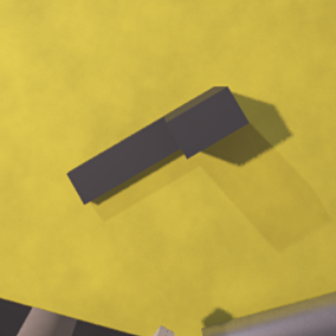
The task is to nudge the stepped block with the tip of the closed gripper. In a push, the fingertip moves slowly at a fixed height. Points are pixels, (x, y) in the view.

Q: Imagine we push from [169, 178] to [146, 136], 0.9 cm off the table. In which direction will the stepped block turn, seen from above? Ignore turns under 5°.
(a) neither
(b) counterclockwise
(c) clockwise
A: c
